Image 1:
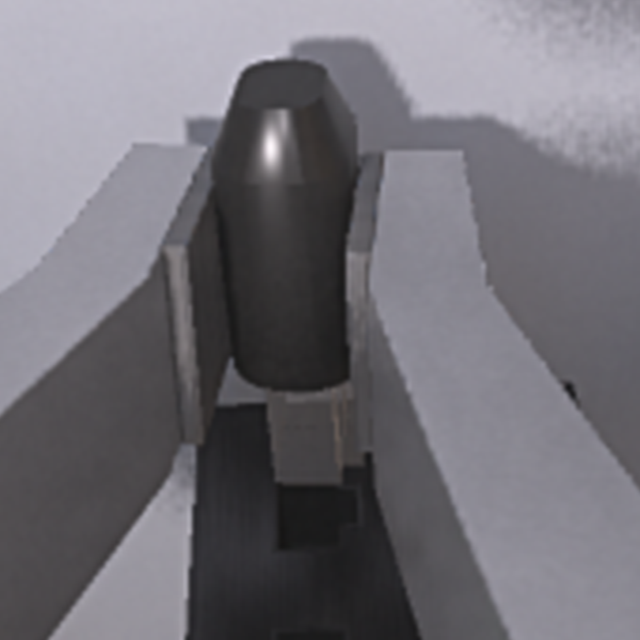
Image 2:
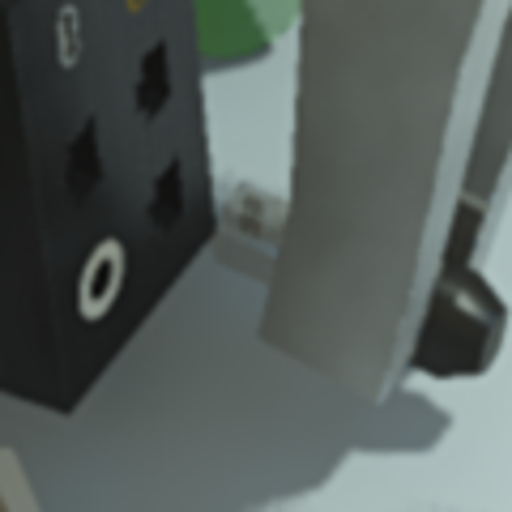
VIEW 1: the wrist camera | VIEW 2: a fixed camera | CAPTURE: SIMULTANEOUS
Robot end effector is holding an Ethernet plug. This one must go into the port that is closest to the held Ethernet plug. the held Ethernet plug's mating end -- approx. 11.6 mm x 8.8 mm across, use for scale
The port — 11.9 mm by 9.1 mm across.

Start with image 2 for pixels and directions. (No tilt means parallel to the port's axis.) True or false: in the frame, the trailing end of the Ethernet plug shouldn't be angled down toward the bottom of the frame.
True
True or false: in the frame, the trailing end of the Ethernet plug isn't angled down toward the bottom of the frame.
False
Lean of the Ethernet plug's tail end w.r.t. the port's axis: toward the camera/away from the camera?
away
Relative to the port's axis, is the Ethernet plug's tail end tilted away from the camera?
yes
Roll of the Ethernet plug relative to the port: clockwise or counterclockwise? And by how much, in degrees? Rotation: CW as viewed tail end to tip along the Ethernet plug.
clockwise, 6°
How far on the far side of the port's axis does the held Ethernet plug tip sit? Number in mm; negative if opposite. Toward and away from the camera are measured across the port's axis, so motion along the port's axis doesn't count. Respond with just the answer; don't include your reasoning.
-1.5
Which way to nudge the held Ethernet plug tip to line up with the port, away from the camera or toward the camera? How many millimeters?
away, 1.5 mm
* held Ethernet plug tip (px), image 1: [313, 450]
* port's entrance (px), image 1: [306, 508]
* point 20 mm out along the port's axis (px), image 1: [291, 396]
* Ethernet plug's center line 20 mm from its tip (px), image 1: [298, 306]
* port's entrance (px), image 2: [169, 197]
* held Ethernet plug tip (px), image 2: [228, 221]
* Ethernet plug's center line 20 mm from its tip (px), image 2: [344, 273]
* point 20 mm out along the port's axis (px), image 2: [283, 234]
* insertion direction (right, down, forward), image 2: [-0.90, -0.29, 0.32]
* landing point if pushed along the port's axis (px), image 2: [163, 200]
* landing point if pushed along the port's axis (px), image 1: [321, 511]
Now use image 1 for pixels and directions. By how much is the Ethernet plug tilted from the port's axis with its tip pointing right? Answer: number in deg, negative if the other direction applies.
-1
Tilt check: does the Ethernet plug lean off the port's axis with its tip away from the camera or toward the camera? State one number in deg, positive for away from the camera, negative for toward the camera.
-9
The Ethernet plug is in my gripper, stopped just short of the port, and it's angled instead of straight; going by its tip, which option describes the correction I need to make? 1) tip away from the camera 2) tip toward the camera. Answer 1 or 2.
1
